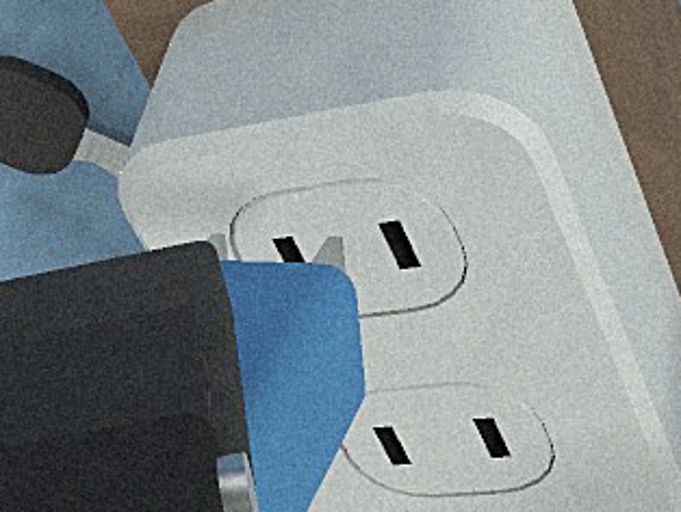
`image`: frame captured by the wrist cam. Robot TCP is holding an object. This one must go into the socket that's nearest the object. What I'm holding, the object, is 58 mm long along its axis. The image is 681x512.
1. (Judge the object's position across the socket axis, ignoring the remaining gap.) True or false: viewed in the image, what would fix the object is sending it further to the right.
True

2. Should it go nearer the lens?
No

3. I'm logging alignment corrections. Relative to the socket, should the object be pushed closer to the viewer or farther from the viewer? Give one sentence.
It should be pushed farther from the viewer.

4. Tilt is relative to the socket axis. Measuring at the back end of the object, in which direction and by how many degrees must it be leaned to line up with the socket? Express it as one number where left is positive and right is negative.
-9°

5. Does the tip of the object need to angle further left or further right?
Further left

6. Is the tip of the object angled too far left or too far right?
Too far right

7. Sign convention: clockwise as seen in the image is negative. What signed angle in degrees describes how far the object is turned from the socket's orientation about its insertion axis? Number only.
-11

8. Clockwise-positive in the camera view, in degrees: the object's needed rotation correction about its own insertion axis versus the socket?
-11°

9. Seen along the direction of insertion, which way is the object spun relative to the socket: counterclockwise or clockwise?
It's spun clockwise.

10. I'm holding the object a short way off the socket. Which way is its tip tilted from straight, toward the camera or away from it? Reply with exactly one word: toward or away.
away

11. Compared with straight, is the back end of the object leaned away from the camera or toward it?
Toward the camera

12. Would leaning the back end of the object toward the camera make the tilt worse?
Yes
